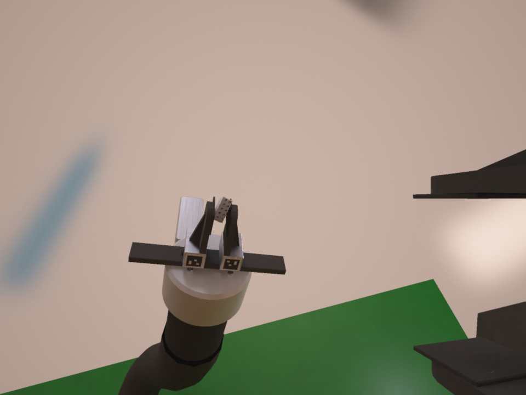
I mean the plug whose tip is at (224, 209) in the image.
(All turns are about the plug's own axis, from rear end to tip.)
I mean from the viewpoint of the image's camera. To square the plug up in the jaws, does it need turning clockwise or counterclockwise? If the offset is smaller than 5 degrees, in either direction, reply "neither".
Counterclockwise
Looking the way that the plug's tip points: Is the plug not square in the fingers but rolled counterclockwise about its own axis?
Yes
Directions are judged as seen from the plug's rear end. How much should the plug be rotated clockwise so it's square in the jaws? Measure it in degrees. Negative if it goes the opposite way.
+19
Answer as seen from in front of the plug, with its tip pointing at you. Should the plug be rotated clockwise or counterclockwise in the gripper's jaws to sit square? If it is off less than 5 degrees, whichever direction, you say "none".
Counterclockwise
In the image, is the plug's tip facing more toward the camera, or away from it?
Toward
